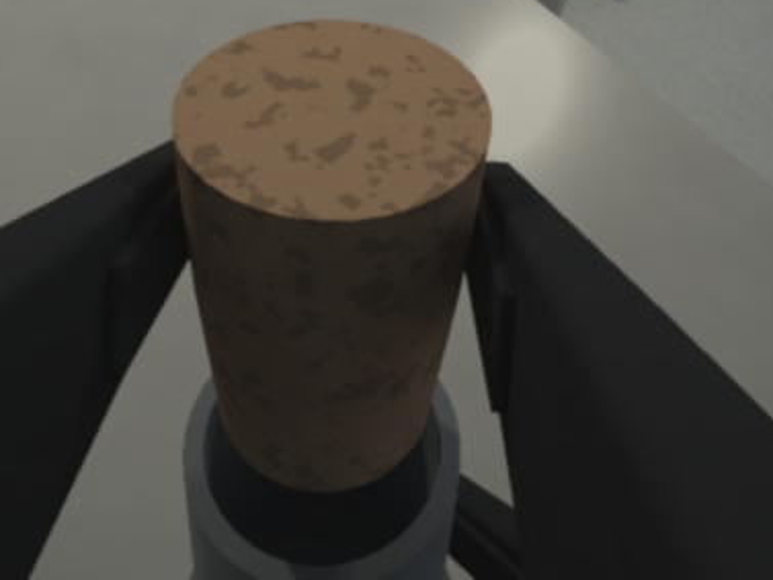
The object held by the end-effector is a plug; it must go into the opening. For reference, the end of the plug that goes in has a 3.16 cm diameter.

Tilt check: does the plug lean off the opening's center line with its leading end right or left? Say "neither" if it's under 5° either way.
neither
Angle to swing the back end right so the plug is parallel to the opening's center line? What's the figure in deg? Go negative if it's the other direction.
0
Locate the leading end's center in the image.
(325, 383)
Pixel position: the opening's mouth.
(323, 435)
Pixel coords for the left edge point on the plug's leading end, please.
(219, 382)
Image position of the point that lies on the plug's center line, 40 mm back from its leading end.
(332, 143)
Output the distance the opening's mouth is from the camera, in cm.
13.2 cm
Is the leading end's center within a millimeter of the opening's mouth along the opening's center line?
No
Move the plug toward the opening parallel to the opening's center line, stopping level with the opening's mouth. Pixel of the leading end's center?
(324, 437)
